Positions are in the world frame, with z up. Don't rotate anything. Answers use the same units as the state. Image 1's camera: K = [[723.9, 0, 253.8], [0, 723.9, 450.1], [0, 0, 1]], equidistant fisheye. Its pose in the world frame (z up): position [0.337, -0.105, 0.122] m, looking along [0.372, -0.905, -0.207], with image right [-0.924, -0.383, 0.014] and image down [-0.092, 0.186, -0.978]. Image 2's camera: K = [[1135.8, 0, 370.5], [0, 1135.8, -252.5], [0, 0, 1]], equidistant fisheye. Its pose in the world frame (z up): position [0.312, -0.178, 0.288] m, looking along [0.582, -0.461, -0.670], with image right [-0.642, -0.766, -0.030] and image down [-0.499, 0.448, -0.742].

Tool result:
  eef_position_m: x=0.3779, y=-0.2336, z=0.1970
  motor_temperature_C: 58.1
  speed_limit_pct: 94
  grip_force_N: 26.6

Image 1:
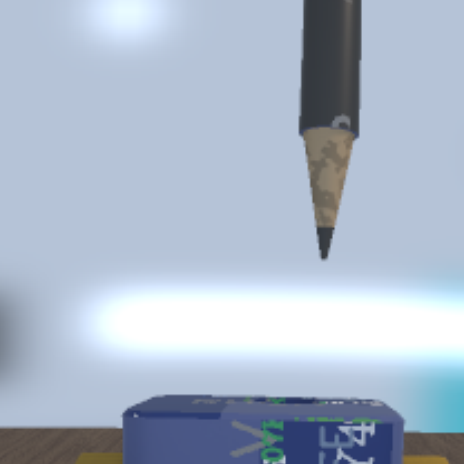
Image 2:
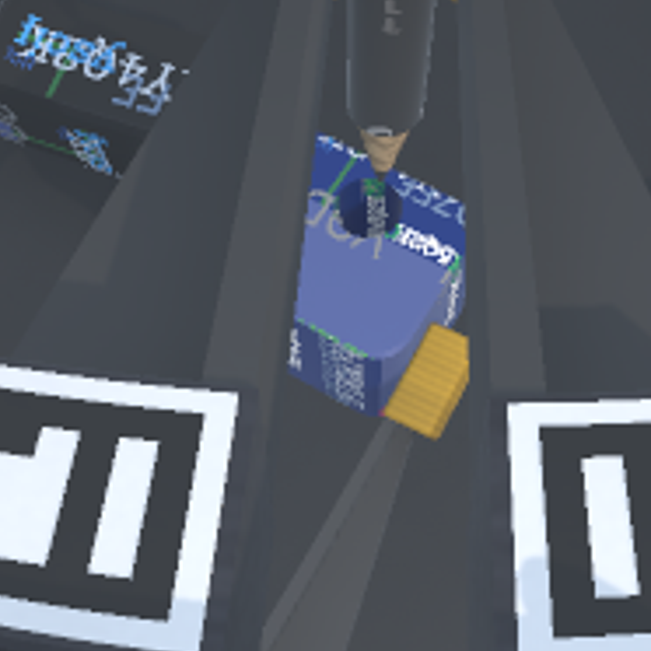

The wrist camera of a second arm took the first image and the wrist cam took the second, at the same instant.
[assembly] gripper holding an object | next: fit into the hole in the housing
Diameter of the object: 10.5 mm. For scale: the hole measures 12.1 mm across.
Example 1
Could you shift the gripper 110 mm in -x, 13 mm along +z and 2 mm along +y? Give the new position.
x=0.2679, y=-0.2316, z=0.2100
